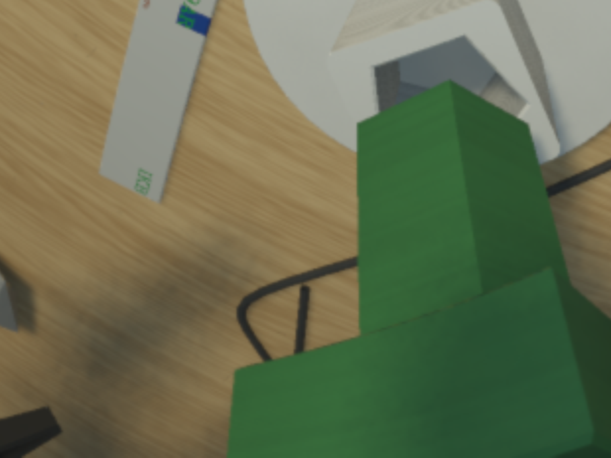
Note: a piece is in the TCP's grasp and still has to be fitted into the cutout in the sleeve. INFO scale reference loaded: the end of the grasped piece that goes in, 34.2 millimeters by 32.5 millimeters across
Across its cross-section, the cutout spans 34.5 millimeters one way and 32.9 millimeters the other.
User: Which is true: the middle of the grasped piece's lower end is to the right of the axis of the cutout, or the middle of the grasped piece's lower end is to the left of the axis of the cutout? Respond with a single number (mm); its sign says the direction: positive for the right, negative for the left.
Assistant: 0.0

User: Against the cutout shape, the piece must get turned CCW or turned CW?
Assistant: CW

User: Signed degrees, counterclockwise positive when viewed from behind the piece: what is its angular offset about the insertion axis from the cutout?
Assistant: +9

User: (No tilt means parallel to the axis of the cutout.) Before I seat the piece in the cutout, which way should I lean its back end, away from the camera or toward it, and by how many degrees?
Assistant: Toward the camera, by 16 degrees.

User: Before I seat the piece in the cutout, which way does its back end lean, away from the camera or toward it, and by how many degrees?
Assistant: Away from the camera, by 16 degrees.

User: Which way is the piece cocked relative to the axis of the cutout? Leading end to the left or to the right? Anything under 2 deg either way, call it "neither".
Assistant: left

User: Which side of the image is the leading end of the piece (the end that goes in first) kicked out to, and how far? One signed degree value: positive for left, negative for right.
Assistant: 9°

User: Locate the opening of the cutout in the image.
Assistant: [444, 109]

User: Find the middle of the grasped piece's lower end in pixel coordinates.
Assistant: [441, 140]

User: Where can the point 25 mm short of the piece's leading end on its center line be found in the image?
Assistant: [453, 235]

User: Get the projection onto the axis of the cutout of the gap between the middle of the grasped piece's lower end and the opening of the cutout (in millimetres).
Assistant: 14.3

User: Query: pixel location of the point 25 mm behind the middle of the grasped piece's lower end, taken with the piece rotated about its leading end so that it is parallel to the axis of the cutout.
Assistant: [434, 207]

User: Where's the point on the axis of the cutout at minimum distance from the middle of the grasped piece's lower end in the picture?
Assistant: [441, 140]

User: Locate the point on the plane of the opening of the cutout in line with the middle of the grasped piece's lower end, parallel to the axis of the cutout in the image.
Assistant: [444, 109]
